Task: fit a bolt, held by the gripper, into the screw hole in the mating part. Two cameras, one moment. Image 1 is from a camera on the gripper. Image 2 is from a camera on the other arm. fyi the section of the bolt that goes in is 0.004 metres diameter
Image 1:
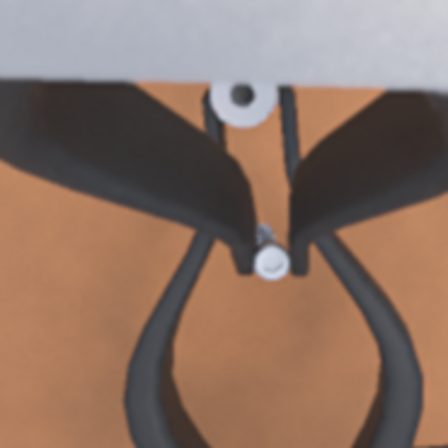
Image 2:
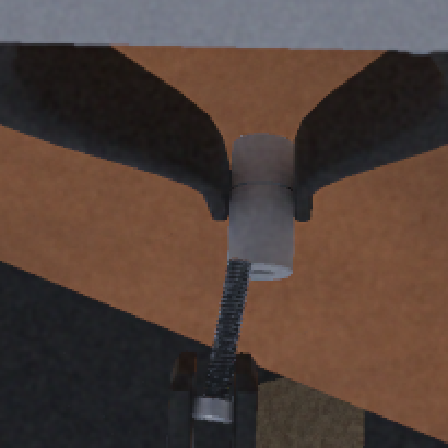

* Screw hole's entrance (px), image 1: (242, 95)
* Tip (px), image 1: (262, 233)
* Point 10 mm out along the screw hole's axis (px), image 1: (237, 98)
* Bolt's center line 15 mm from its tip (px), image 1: (268, 250)
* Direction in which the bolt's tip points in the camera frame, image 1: [-0.18, -0.21, 0.96]
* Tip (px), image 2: (240, 261)
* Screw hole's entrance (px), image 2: (260, 273)
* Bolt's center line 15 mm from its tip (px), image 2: (223, 357)
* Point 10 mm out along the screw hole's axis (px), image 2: (258, 325)
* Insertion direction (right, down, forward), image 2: [0.00, -0.95, 0.31]
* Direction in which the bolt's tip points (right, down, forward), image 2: [0.14, -0.94, 0.33]
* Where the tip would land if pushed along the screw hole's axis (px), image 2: (241, 234)
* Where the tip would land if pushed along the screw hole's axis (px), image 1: (263, 228)

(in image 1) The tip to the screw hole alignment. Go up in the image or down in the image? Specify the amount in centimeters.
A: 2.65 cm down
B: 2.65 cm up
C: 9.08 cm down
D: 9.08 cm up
B

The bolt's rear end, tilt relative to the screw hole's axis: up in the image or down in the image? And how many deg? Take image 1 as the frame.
0 degrees

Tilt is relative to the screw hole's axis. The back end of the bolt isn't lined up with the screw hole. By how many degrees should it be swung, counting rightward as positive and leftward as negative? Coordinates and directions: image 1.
-8°

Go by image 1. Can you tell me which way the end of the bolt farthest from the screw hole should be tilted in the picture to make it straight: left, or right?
Left

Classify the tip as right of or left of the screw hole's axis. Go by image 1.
Right

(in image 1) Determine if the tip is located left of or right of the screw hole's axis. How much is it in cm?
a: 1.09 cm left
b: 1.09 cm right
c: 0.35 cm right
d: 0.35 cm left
c
